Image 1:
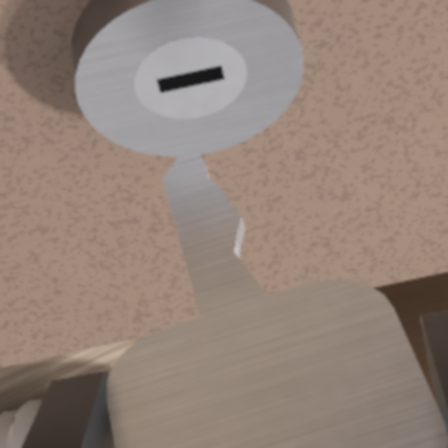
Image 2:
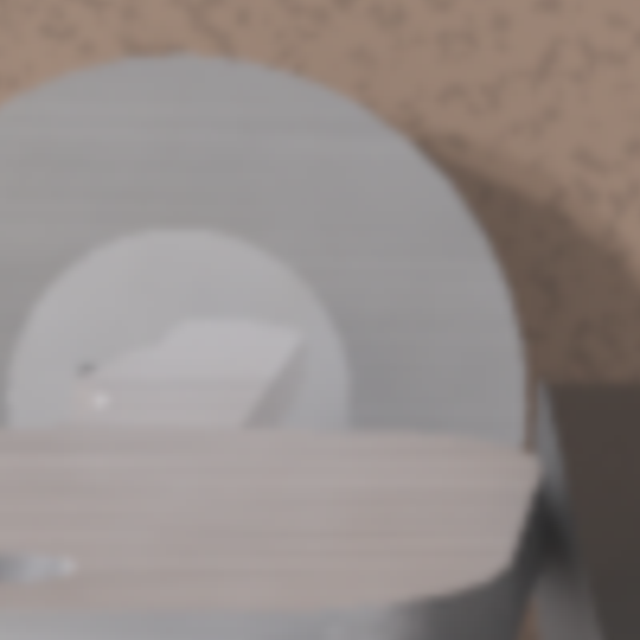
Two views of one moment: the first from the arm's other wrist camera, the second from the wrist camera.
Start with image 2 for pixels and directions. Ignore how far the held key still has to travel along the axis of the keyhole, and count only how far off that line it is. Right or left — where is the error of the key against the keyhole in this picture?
Right
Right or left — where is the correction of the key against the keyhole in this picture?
Left
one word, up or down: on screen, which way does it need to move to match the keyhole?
down
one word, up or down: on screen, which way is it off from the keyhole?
up
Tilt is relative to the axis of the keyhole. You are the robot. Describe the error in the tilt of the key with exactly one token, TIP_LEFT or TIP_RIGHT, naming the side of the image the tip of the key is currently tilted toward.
TIP_RIGHT
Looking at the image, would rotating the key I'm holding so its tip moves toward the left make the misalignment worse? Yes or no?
No
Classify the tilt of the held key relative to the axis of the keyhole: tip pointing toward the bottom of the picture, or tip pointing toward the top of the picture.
Up
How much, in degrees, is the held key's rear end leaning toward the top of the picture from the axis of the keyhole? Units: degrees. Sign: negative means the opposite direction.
-11
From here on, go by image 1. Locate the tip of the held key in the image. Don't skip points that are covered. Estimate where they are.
[190, 159]
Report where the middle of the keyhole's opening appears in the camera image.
[190, 79]
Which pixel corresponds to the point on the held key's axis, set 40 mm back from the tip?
[271, 420]
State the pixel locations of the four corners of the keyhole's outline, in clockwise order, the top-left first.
[156, 79], [221, 64], [224, 79], [160, 93]
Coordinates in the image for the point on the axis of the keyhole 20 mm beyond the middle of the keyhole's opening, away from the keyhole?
[215, 211]
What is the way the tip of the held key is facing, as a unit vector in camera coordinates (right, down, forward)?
[-0.21, -0.57, 0.79]
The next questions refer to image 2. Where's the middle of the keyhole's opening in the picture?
[178, 400]
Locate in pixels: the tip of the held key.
[216, 345]
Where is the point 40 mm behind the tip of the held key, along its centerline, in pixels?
[49, 560]
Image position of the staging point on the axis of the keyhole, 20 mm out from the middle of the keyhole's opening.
[158, 383]
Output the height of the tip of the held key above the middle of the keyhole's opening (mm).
10.5 mm
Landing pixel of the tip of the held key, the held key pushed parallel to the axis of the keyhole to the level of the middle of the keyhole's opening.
[224, 356]
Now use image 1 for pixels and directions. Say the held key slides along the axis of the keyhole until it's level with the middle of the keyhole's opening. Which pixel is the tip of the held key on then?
[178, 92]
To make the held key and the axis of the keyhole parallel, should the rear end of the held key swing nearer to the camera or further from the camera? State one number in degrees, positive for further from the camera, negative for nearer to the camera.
12
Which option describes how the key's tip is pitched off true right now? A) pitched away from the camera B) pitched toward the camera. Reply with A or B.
A
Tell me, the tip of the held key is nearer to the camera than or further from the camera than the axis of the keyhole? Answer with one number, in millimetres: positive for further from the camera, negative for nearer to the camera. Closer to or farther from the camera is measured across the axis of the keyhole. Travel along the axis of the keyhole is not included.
1.8
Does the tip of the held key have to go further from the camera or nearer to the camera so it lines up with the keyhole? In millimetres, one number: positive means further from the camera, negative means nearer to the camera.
-1.8
